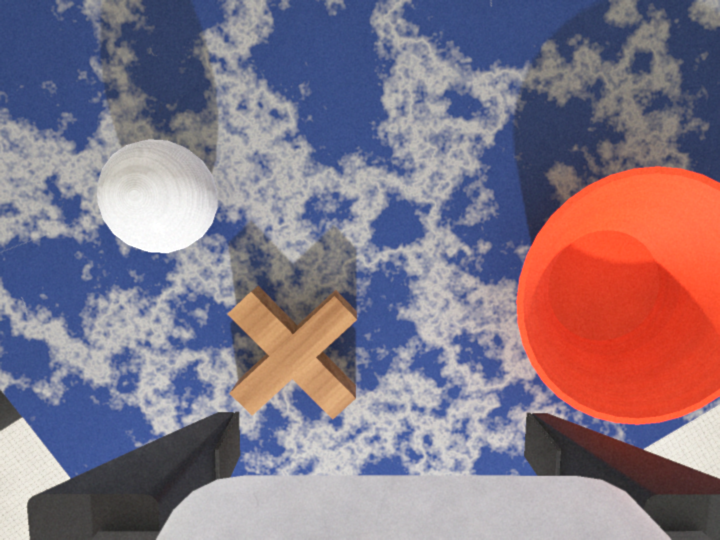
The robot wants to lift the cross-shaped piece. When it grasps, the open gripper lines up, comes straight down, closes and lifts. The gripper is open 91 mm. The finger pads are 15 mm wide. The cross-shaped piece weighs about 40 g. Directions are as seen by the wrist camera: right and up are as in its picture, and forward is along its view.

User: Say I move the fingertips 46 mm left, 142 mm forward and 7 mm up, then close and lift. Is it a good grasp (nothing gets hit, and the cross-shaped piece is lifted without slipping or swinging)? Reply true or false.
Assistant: true

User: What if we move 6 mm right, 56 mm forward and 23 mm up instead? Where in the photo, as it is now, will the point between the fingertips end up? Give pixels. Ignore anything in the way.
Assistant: (390, 336)

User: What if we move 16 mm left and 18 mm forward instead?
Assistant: (337, 416)

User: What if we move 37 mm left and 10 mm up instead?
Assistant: (267, 404)
